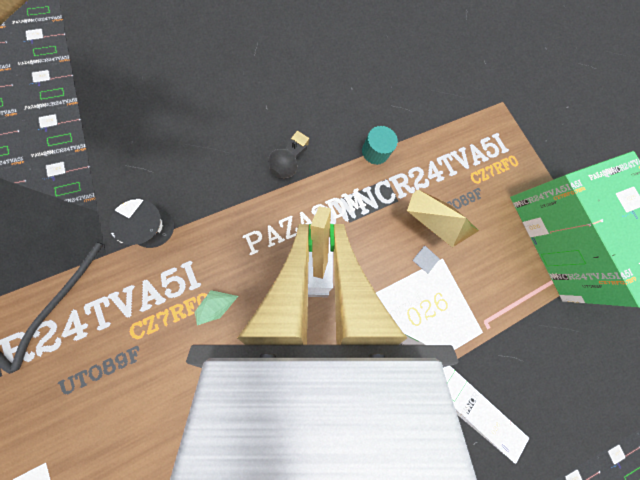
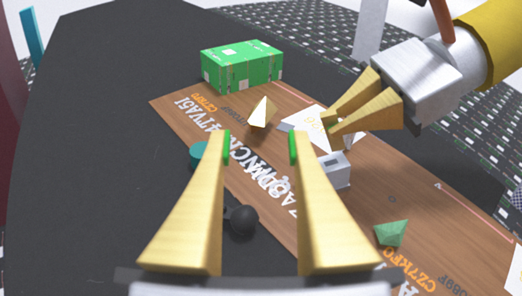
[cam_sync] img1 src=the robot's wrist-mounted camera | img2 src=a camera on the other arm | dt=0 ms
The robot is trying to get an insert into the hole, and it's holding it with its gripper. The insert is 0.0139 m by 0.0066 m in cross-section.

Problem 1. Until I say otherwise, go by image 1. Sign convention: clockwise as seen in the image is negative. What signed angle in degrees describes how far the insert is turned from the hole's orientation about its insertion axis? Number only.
-16

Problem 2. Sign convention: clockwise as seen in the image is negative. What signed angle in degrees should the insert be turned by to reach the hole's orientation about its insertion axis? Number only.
16
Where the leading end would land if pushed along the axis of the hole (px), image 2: (337, 160)
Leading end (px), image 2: (338, 147)
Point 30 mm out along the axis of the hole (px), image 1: (322, 253)
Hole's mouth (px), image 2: (331, 162)
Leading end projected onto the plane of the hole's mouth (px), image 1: (318, 274)
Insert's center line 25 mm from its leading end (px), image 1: (321, 247)
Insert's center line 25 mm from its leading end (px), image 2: (333, 132)

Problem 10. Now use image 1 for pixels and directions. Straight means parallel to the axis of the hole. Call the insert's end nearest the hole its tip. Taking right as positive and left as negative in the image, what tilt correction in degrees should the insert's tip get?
-6°

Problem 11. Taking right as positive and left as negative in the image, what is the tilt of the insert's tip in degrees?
6°

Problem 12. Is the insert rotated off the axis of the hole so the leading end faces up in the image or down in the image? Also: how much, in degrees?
16° down

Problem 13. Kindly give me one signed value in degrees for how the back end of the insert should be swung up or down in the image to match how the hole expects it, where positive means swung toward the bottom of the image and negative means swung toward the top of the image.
+16°
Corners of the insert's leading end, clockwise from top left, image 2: (330, 146), (344, 143), (345, 149), (331, 152)
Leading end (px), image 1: (320, 269)
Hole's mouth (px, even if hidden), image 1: (318, 265)
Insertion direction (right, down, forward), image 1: [-0.10, 0.36, 0.93]
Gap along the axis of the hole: 17 mm

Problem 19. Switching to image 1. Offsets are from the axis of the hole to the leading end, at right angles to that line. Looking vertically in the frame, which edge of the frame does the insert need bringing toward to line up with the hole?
The top edge

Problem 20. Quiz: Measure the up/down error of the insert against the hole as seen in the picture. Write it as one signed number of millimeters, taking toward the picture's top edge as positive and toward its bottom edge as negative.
-7 mm

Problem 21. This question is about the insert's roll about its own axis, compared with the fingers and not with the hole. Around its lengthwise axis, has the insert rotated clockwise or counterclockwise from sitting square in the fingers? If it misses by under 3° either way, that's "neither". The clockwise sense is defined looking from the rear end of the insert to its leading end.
Clockwise
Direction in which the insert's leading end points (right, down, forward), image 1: [0.00, 0.61, 0.79]

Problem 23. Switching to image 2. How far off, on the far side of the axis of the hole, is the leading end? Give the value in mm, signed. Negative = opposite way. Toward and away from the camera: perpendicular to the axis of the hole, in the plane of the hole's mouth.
3

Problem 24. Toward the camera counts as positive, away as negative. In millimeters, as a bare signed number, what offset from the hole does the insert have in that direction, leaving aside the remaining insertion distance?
-3

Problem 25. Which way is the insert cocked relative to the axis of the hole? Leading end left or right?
Right

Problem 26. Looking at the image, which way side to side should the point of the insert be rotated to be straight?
Left
